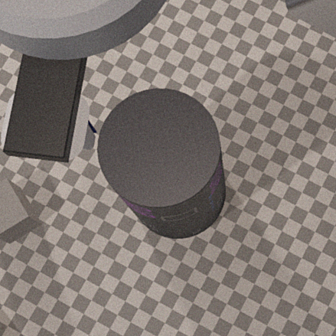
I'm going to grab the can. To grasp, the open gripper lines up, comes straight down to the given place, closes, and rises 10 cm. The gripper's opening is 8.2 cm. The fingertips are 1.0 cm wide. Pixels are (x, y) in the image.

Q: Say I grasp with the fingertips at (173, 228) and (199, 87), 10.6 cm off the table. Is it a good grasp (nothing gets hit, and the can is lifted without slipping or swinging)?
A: Yes.
